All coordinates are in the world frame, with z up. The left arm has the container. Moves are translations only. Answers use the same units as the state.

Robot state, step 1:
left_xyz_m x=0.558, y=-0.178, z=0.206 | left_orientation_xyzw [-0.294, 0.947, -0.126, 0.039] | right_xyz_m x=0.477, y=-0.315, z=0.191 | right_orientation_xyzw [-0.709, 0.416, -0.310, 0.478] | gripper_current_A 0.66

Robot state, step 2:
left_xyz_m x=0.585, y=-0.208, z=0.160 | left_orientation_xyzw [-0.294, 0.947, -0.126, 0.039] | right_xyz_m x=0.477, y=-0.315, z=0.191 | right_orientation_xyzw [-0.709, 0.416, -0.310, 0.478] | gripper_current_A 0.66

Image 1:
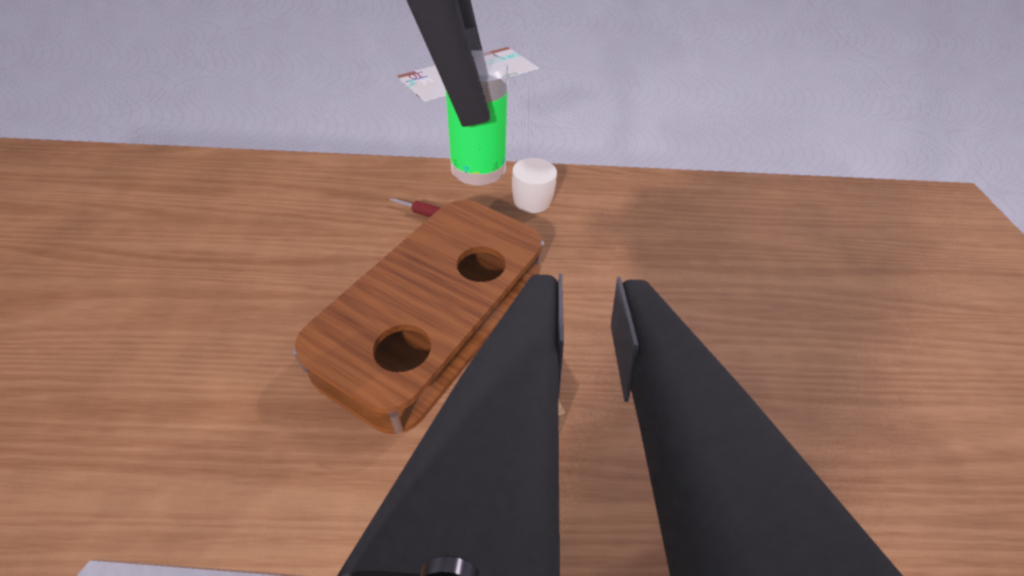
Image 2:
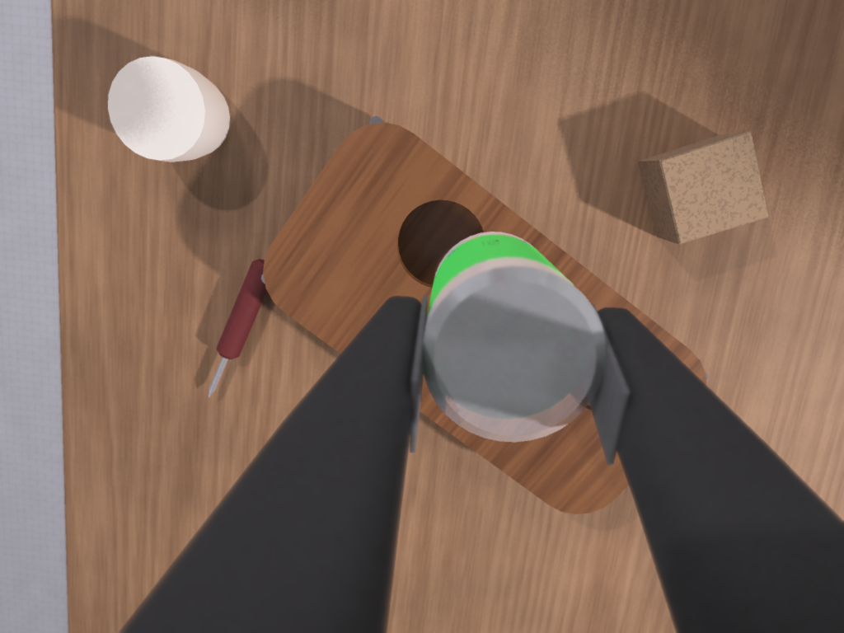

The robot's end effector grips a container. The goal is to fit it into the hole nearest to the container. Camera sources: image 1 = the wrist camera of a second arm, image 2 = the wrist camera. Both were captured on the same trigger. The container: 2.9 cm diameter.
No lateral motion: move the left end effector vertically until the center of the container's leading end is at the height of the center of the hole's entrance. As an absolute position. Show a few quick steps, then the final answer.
Now at x=0.585, y=-0.208, z=0.160
Move by x=0.000, y=0.000, z=-0.087
x: 0.585 + 0.000 = 0.585
y: -0.208 + 0.000 = -0.208
z: 0.160 - 0.087 = 0.073
So: x=0.585, y=-0.208, z=0.073
